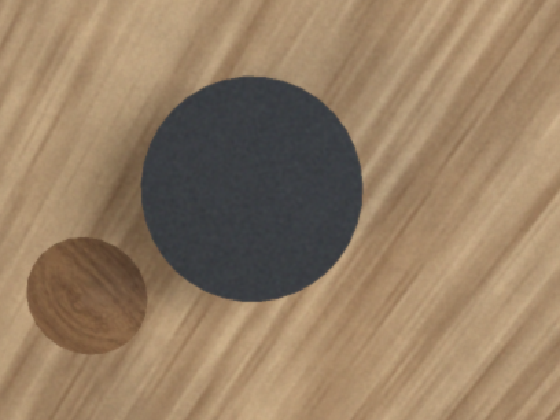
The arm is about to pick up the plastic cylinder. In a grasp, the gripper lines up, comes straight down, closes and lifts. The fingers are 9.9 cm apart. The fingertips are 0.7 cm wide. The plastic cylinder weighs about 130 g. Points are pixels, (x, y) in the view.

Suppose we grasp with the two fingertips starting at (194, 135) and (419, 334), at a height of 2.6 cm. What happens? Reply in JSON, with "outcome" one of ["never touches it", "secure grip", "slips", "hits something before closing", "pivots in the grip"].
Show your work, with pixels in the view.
Way in: a finger hits the plastic cylinder at (182, 143).
Answer: {"outcome": "hits something before closing"}
